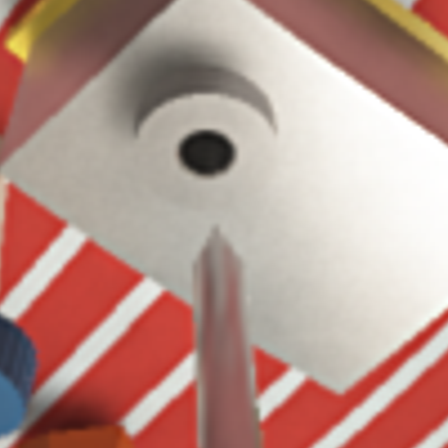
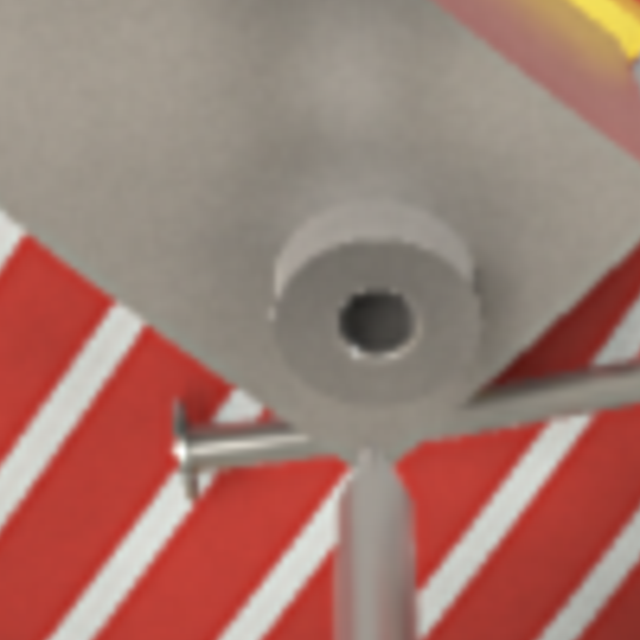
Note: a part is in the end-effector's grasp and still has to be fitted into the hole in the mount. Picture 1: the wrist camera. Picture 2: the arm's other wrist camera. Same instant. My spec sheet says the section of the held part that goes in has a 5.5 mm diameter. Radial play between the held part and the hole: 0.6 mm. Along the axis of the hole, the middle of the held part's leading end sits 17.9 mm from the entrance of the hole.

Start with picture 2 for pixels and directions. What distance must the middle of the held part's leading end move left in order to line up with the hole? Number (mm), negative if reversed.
-1
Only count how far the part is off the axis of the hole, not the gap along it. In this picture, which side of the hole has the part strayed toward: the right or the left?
It has strayed toward the left.
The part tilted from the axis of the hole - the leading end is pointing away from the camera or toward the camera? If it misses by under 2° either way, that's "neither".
neither
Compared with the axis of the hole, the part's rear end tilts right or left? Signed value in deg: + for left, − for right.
1
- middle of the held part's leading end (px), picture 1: [216, 228]
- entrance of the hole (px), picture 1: [206, 154]
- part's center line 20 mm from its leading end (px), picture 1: [222, 334]
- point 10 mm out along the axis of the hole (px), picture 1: [207, 196]
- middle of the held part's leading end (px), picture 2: [372, 444]
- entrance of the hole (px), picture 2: [377, 325]
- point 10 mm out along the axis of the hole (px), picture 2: [381, 385]
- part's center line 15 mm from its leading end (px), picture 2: [376, 558]
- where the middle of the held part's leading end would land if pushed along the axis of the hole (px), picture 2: [367, 332]
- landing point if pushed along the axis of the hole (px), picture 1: [213, 149]
